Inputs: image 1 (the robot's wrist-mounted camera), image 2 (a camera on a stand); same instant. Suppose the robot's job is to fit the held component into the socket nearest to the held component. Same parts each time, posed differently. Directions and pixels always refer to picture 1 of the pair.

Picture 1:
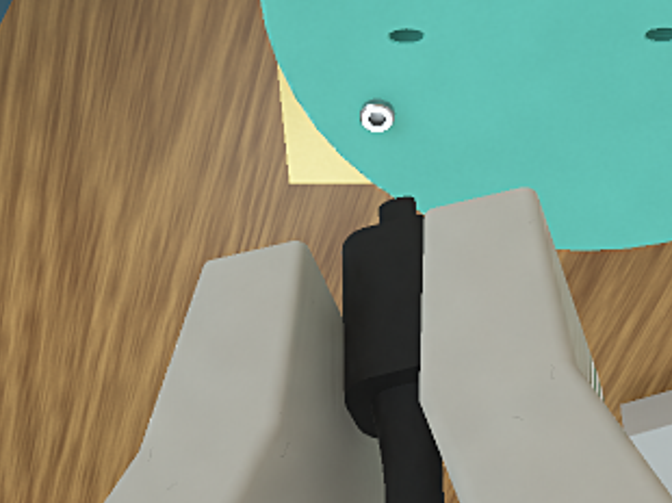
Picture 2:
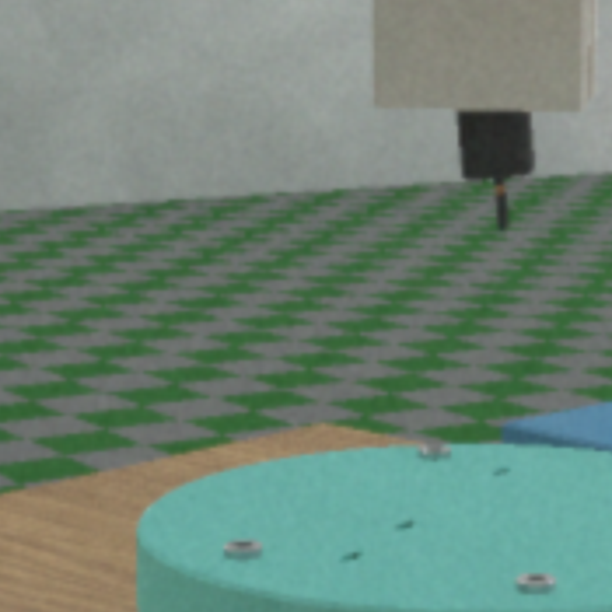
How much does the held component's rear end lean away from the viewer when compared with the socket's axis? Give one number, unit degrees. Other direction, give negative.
4
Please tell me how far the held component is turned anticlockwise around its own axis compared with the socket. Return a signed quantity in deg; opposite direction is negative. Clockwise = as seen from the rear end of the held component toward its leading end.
17
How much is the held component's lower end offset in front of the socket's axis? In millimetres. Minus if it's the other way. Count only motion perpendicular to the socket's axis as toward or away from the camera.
-0.1
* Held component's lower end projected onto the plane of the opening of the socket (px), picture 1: (406, 37)
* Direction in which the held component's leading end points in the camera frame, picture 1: [-0.06, -0.69, 0.72]
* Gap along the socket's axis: 29.8 mm

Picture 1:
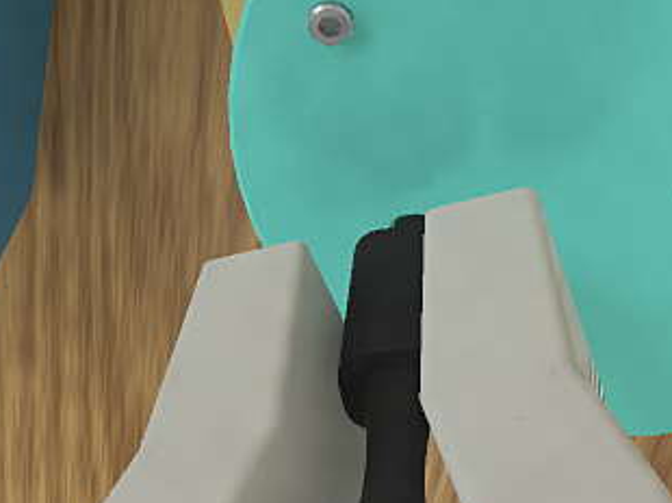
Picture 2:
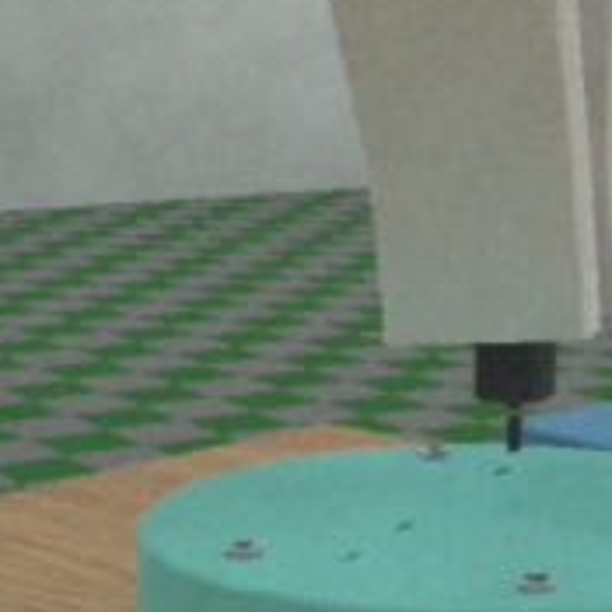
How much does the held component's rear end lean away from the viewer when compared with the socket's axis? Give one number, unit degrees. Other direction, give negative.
0
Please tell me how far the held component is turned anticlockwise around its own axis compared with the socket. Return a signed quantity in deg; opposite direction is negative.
0
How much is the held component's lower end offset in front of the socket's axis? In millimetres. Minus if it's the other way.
2.0
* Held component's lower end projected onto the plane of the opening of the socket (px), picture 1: (414, 206)
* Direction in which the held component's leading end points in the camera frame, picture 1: [0.03, -0.57, 0.82]
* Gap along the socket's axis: 2.8 mm

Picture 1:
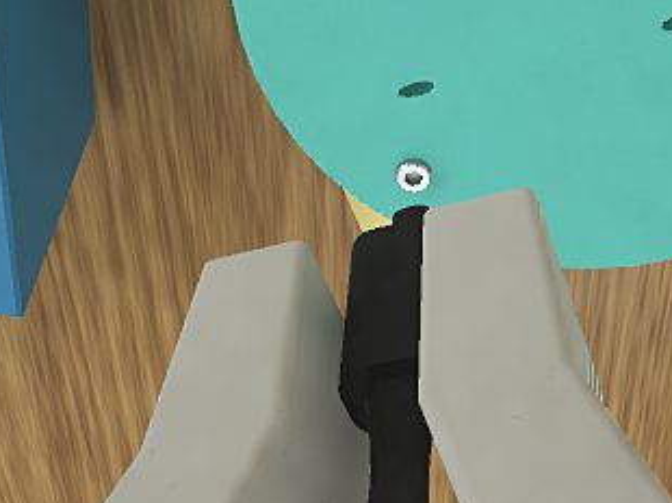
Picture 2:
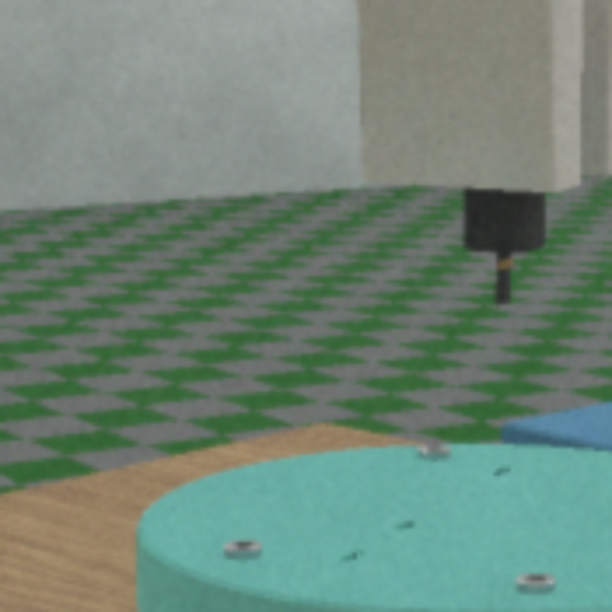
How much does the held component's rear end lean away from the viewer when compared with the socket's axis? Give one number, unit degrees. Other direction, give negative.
0
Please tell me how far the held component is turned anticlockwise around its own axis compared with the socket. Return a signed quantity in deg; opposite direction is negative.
0
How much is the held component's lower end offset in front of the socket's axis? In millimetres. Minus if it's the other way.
0.0
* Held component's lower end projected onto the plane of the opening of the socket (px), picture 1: (416, 90)
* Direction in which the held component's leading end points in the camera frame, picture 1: [0.02, -0.64, 0.77]
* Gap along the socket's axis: 20.7 mm

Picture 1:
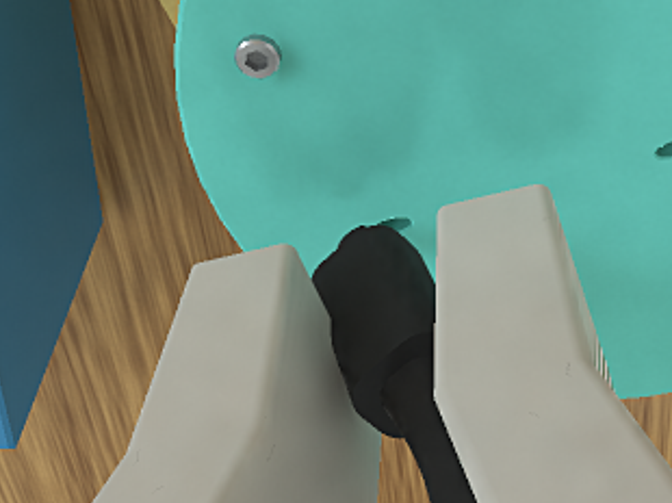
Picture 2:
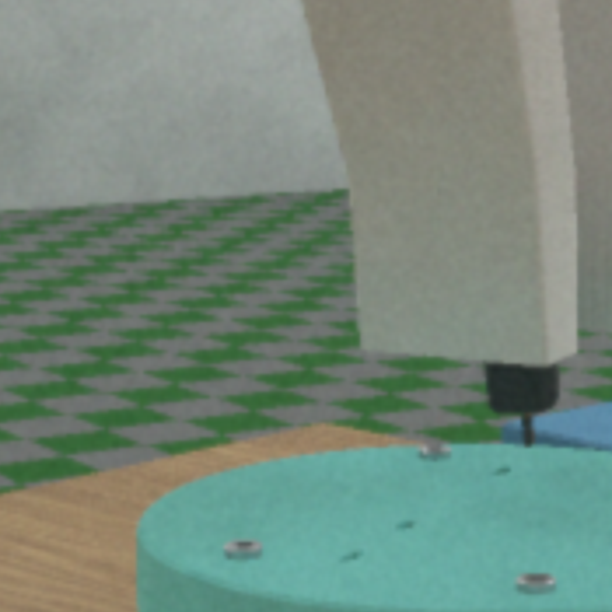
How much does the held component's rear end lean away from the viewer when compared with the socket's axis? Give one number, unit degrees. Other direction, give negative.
-11
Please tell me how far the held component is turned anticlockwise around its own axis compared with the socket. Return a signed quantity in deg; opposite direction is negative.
17
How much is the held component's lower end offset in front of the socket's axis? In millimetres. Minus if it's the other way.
0.7
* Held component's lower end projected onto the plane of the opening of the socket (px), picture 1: (354, 215)
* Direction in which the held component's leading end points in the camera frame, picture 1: [-0.26, -0.49, 0.83]
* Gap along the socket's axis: 3.4 mm
